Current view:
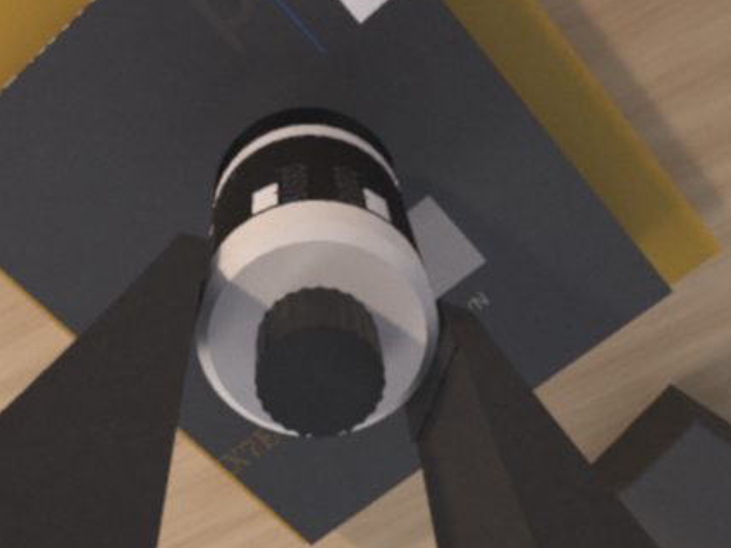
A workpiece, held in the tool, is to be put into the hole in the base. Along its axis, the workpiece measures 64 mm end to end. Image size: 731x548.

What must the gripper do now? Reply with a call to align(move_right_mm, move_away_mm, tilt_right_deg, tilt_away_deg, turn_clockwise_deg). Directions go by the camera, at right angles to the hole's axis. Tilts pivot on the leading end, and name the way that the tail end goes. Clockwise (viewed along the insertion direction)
align(-0.1, -0.1, 0, 0, 0)
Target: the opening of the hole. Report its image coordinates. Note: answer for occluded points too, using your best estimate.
[306, 198]
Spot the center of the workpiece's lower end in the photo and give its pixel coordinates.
[308, 213]
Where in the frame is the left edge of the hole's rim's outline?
[214, 204]
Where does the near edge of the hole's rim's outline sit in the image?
[301, 107]
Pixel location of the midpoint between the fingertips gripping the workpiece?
[311, 316]
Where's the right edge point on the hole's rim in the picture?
[399, 192]
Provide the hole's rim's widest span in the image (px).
186 px
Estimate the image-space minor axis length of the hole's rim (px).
174 px
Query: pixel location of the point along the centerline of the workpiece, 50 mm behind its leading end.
[316, 333]
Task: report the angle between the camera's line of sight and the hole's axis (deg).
20.2°
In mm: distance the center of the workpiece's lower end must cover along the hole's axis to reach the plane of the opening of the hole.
8 mm
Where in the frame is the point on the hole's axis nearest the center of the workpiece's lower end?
[307, 213]
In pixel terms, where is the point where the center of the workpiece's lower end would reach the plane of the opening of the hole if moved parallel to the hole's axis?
[307, 198]
